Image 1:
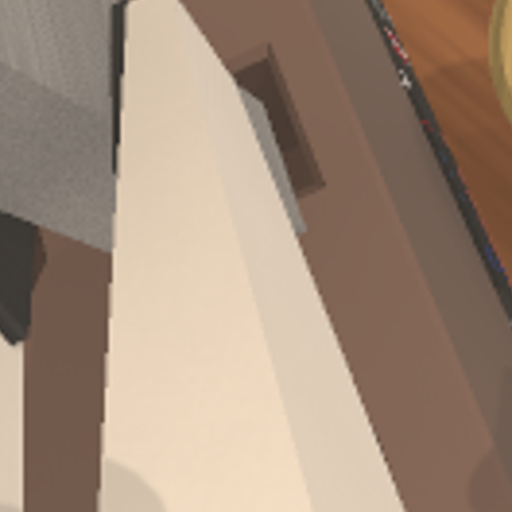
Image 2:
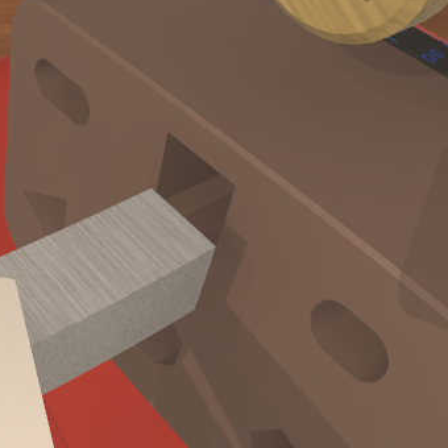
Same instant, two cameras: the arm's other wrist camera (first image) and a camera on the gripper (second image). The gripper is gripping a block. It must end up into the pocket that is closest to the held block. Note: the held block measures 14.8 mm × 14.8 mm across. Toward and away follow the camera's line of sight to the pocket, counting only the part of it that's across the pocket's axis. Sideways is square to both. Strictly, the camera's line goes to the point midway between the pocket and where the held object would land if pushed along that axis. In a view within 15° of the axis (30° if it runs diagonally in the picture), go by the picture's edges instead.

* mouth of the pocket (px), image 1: (226, 144)
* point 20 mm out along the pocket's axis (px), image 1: (162, 98)

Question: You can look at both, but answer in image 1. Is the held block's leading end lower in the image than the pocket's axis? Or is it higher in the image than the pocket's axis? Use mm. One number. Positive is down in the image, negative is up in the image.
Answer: 8.3

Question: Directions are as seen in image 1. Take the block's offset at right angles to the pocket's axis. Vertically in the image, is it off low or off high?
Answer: Low
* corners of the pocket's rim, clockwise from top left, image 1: (146, 110), (263, 54), (312, 180), (187, 238)
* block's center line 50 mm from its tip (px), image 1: (8, 71)
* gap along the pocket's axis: 10.5 mm

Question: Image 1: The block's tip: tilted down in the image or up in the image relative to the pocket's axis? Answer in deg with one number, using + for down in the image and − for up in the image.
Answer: -1

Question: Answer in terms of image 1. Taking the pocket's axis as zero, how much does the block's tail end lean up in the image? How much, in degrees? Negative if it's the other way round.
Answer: -1
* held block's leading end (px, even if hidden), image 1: (226, 191)
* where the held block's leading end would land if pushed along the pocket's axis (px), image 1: (258, 212)
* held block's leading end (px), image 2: (175, 248)
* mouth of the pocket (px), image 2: (185, 198)
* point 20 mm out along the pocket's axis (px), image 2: (92, 240)
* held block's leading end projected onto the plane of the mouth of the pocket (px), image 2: (222, 225)

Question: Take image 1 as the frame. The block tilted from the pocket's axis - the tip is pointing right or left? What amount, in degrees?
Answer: right, 1 degree

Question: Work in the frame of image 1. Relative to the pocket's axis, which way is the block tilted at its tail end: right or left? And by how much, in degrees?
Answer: left, 1 degree
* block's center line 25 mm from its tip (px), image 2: (43, 316)
